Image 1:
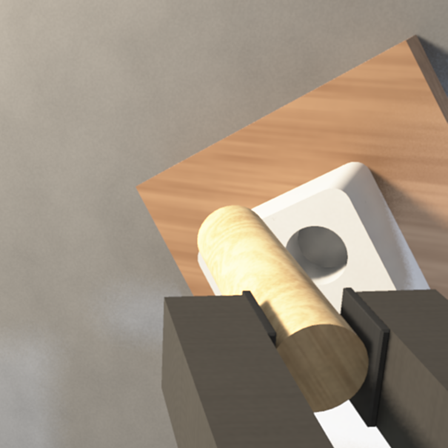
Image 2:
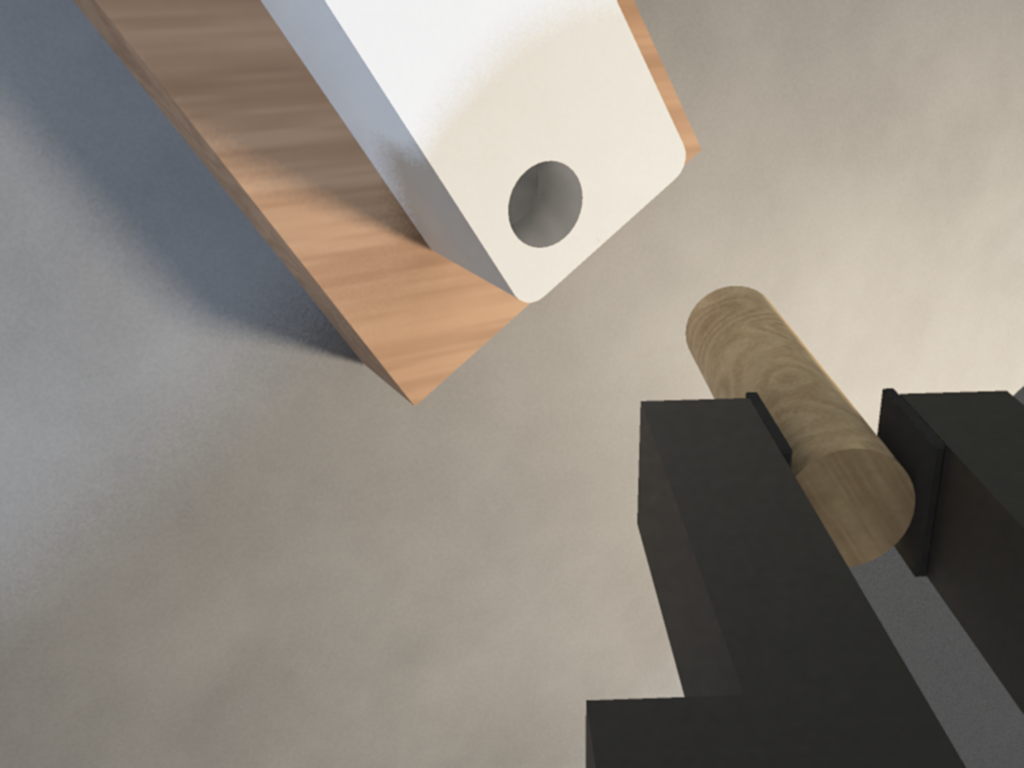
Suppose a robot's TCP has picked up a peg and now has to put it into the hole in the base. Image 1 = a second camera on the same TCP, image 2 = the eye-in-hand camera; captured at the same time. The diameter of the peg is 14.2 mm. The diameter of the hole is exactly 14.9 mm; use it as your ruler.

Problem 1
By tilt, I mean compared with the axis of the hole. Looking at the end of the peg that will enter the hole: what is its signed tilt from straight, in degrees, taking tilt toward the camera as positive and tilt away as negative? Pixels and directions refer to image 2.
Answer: -27°
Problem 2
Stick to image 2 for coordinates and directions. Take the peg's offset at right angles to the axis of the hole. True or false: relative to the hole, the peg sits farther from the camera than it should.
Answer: True
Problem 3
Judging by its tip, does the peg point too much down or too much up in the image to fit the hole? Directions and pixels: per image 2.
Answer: up
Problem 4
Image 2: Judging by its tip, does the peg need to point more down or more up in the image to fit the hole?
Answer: down
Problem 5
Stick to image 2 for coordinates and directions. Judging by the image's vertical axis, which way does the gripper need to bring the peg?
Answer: Up
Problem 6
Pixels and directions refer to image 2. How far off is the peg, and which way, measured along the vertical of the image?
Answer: 6 mm toward the bottom
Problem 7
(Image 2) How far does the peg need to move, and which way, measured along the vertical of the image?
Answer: 6 mm toward the top
